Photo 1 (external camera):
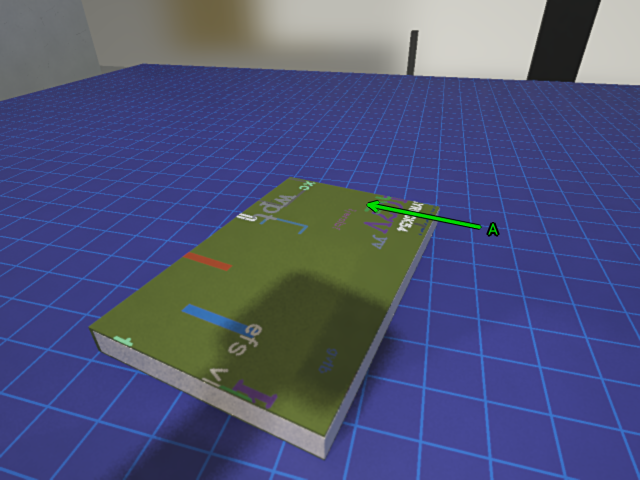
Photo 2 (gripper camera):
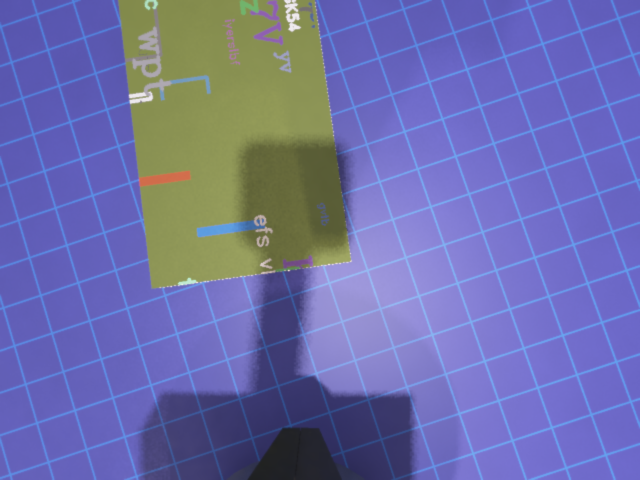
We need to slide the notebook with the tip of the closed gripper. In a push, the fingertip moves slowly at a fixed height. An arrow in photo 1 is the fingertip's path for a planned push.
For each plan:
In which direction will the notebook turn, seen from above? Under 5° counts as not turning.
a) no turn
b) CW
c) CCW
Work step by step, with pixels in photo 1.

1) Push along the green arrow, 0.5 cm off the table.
Center of mass: (300, 265)
Path: (479, 227) to (369, 204)
Looking along the push, its line passes 6.6 cm right of the center of mass.
Pushing on the right turns it counterclockwise.
Answer: c
